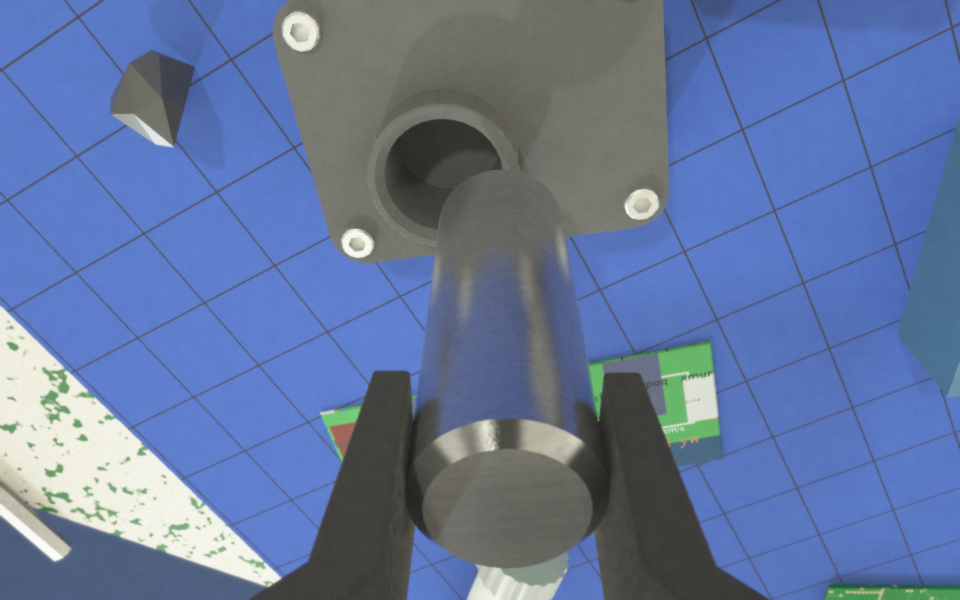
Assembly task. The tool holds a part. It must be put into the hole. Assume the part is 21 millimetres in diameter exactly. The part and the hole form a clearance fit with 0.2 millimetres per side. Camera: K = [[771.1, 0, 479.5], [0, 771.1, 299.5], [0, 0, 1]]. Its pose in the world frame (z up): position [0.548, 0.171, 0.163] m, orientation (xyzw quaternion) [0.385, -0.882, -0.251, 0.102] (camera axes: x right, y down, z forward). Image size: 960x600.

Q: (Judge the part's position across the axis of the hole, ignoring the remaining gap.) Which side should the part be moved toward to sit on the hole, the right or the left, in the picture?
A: left
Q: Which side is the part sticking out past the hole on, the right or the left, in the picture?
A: right
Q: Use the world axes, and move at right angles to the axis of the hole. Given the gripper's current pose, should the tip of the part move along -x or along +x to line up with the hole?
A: +x
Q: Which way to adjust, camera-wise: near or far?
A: Near.
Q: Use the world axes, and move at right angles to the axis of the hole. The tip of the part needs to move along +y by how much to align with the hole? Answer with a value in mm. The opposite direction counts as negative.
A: 5
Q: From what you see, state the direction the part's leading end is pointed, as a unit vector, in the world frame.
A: [0.01, -0.01, -1.00]
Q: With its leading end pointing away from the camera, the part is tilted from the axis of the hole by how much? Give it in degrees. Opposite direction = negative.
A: -1
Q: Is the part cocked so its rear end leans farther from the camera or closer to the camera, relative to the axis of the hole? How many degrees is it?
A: 1° farther
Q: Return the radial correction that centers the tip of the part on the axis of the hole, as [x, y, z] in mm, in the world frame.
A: [9.9, 4.7, 0.0]
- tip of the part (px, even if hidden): (500, 222)
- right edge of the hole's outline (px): (503, 183)
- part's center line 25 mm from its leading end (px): (502, 300)
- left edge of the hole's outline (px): (383, 176)
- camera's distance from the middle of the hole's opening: 13.9 cm
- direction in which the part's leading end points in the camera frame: [0.01, -0.53, 0.85]
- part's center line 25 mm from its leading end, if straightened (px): (502, 298)
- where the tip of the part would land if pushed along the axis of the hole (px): (500, 201)
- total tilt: 1°
